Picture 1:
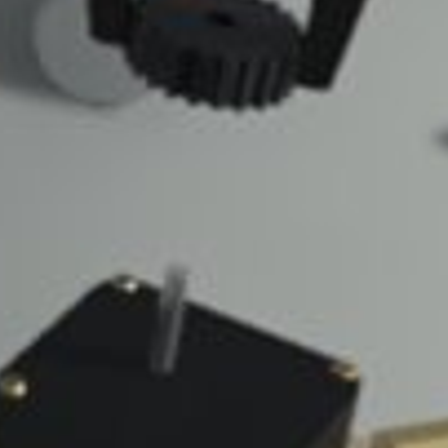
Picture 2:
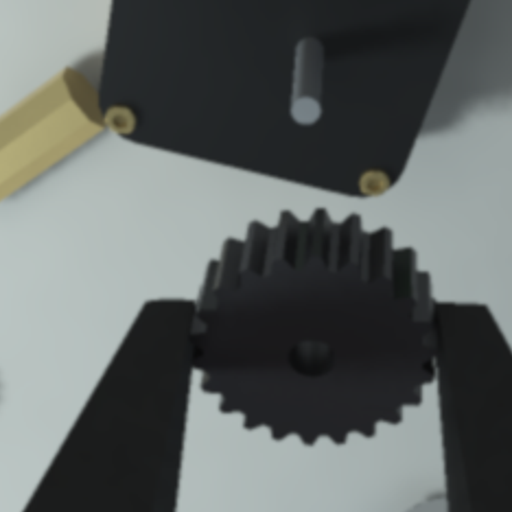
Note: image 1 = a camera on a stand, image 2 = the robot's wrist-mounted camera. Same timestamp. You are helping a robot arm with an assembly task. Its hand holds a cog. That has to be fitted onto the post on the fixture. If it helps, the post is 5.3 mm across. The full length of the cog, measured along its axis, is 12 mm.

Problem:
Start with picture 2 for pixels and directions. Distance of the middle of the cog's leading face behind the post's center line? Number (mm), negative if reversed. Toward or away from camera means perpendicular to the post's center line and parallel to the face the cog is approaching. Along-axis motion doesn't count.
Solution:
11.3
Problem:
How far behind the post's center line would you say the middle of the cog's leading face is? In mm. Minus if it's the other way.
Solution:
11.3
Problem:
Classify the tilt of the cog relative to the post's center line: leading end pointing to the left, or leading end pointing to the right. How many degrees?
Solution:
2° right
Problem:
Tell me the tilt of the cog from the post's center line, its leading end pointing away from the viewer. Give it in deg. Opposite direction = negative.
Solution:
0
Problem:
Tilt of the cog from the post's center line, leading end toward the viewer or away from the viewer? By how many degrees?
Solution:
0°
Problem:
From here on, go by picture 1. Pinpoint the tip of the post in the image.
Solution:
(178, 270)
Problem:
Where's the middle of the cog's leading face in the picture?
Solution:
(208, 69)
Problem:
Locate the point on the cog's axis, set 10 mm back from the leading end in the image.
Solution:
(218, 28)
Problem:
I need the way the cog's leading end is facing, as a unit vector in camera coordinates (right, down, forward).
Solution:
[-0.19, 0.86, 0.48]
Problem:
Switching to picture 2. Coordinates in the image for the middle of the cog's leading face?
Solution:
(316, 308)
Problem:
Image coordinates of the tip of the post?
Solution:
(305, 110)
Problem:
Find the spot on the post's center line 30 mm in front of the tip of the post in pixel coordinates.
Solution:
(300, 200)
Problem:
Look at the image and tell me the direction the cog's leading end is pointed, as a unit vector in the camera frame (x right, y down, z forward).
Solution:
[0.09, -0.69, 0.72]
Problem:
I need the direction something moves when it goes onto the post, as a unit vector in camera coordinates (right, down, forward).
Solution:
[0.06, -0.69, 0.72]
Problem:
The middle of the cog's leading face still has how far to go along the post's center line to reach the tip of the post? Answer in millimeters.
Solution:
43.5 mm
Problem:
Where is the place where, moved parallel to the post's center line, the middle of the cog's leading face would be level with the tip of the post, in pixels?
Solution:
(322, 166)
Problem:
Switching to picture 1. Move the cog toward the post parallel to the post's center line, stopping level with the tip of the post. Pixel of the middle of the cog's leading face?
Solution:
(174, 242)
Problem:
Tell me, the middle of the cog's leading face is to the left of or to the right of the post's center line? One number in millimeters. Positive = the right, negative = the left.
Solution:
-2.2
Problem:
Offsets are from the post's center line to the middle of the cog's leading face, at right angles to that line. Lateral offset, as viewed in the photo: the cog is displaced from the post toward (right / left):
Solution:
Left
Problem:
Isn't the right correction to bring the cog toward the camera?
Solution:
Yes
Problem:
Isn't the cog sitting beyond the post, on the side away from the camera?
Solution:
Yes
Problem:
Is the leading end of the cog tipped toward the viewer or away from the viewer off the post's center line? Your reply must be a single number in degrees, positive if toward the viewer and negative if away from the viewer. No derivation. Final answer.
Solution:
0
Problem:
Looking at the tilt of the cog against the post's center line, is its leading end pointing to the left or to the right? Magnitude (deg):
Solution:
2° left
